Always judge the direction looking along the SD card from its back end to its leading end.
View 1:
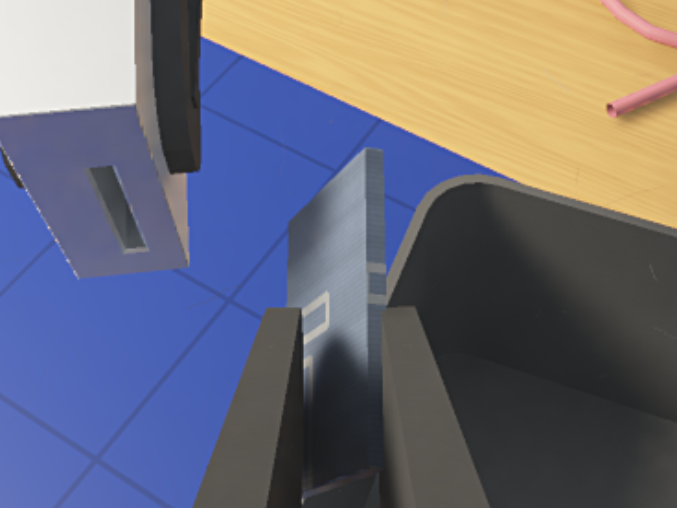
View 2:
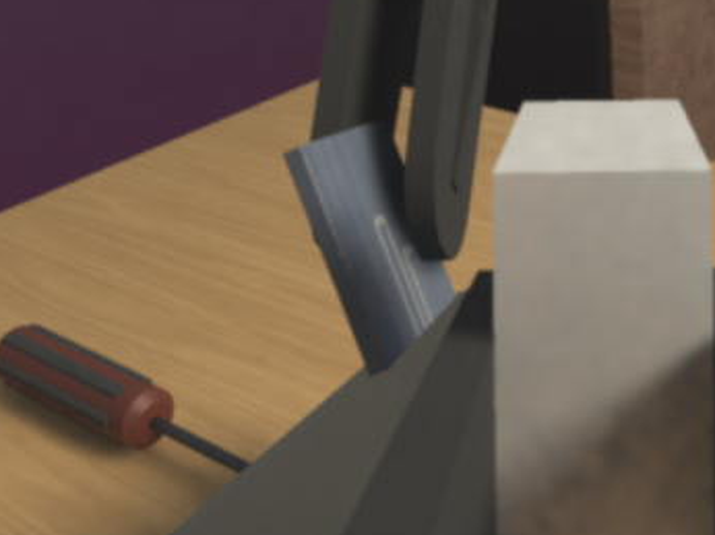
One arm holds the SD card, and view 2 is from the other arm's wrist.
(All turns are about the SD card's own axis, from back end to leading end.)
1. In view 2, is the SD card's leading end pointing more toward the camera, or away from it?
Toward
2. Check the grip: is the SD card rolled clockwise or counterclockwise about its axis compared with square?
Clockwise
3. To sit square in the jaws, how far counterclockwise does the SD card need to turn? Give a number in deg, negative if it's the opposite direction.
22
